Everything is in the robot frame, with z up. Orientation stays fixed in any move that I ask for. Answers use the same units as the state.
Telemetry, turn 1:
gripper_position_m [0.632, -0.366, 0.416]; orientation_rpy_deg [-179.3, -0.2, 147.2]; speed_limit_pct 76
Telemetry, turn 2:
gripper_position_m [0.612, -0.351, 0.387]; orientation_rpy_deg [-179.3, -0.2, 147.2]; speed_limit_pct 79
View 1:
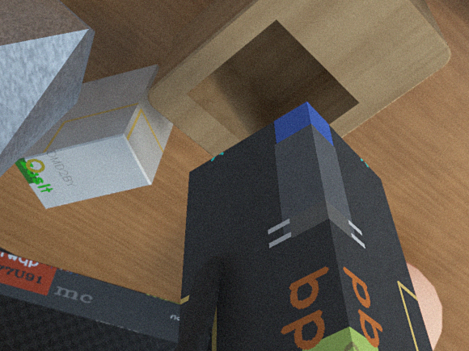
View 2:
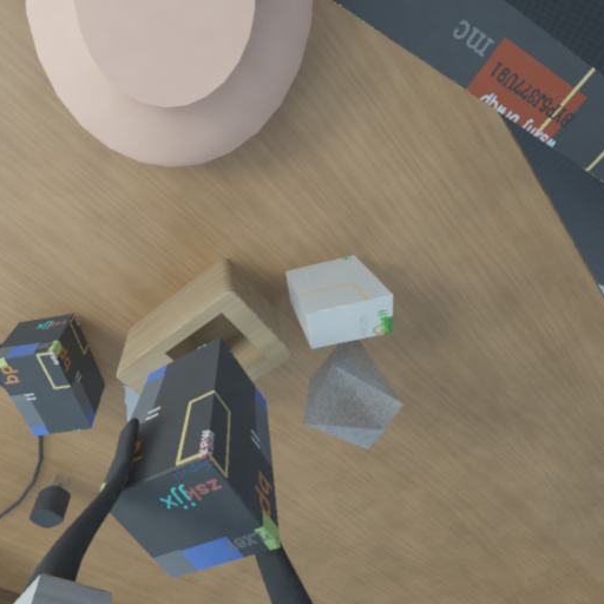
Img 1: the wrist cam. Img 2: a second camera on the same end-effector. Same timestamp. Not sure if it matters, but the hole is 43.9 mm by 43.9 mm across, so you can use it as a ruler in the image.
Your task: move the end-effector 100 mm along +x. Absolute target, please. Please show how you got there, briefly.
Now at [0.612, -0.351, 0.387]
Move by [0.100, 0.000, 0.000]
x: 0.612 + 0.100 = 0.712
y: -0.351 + 0.000 = -0.351
z: 0.387 + 0.000 = 0.387
So: [0.712, -0.351, 0.387]
